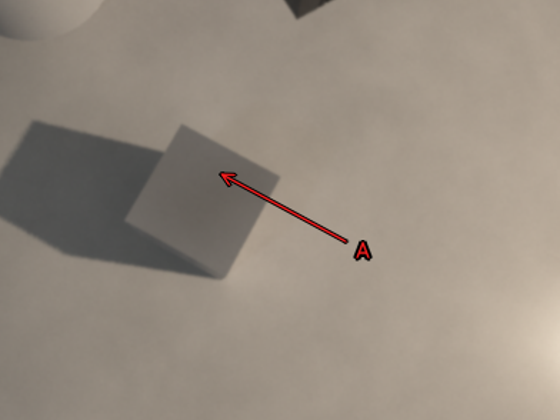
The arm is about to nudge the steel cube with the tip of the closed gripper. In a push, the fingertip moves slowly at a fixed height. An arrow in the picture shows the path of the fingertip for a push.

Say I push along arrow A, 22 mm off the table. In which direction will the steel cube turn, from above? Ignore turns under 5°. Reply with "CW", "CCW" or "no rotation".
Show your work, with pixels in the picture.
The push goes from (345, 241) to (222, 174).
In the picture, it goes mostly left.
The center of mass is at (203, 208).
The push's line passes above the center of mass.
Pushing left, above the center of mass, turns it counterclockwise.
Answer: CCW
